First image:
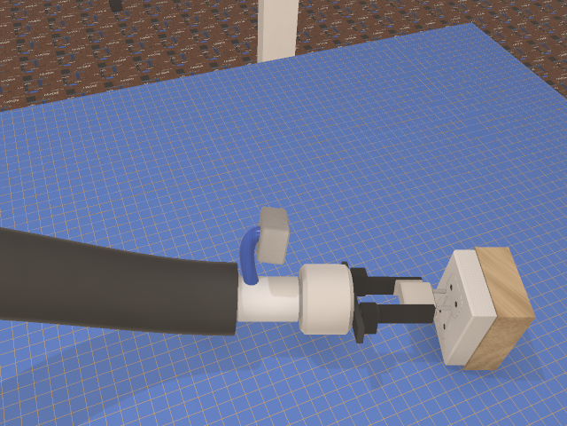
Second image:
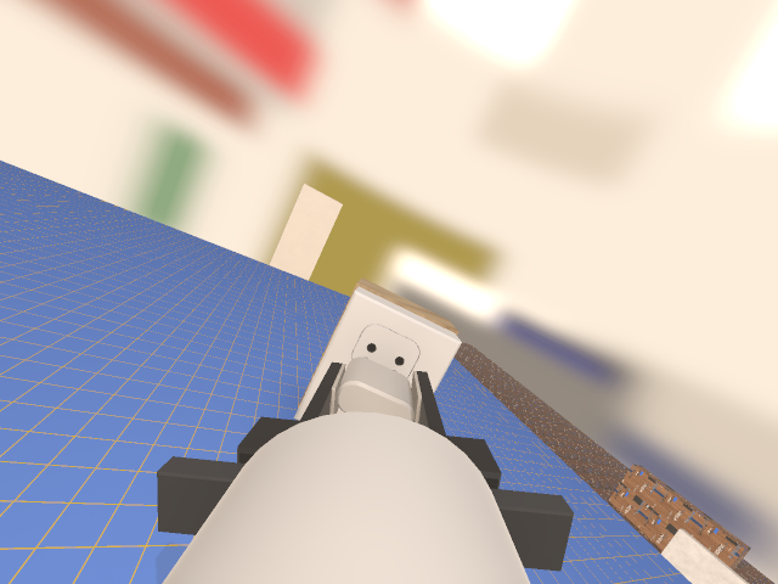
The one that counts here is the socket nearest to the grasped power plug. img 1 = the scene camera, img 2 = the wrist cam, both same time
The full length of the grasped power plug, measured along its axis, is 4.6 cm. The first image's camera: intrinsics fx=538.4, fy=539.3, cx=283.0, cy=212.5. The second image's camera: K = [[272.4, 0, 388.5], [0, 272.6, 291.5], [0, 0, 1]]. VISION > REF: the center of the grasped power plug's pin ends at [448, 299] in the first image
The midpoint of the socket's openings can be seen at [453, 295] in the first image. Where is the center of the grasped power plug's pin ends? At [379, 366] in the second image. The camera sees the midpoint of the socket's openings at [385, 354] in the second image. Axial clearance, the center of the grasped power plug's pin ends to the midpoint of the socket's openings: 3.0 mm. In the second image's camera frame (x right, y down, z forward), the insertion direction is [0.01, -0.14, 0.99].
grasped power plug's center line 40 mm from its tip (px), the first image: [407, 299]
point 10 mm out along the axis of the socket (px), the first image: [443, 295]
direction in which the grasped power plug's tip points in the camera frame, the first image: [1.00, 0.01, 0.05]
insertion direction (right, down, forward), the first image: [1.00, 0.01, 0.05]
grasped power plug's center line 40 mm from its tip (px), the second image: [375, 402]
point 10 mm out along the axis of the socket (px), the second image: [385, 361]
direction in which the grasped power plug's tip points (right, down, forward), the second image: [0.01, -0.14, 0.99]
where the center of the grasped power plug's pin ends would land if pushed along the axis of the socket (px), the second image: [379, 364]
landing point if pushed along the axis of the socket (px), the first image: [451, 299]
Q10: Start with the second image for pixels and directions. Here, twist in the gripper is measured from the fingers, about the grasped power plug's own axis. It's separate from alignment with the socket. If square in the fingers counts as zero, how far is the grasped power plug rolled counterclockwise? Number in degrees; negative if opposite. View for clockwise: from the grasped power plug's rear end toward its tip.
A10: -20
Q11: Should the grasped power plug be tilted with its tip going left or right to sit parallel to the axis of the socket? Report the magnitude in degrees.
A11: 0°
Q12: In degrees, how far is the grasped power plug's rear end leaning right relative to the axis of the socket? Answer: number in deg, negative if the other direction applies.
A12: 0
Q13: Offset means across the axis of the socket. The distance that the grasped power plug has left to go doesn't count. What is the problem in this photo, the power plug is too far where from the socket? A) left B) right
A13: A
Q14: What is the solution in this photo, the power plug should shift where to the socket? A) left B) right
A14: B
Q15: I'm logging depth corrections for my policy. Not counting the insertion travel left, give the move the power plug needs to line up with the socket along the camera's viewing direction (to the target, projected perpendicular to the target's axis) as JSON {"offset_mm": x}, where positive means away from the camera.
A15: {"offset_mm": -6.6}
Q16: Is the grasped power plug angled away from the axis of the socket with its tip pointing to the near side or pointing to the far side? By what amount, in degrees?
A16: 0°
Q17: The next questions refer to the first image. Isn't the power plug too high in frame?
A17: No
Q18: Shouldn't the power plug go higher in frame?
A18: Yes
